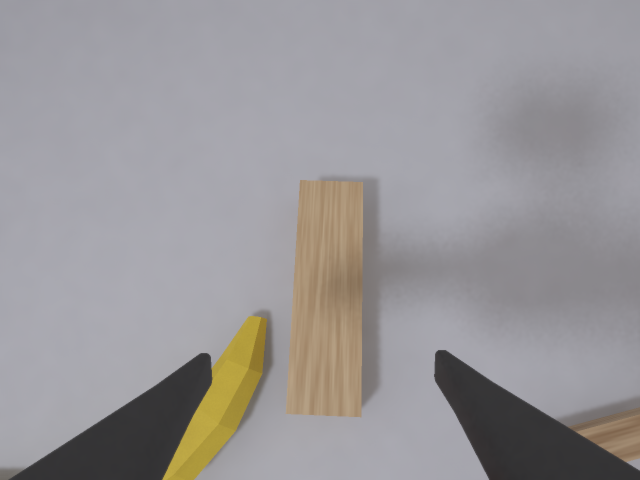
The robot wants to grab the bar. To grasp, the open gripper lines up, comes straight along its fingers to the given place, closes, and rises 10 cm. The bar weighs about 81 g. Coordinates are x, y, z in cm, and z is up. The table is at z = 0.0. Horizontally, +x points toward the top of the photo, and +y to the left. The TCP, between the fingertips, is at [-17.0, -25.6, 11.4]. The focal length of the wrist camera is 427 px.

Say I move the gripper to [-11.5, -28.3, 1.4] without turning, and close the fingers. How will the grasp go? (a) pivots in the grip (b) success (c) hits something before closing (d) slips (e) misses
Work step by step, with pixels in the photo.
Open fingertips: [308, 277] and [431, 275]
Their height above the table: 1.4 cm
Way in: a finger hits the bar at [306, 294].
Answer: c

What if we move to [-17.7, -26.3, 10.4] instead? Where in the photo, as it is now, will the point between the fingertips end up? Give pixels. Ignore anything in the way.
[344, 390]

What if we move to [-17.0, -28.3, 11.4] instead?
[406, 366]
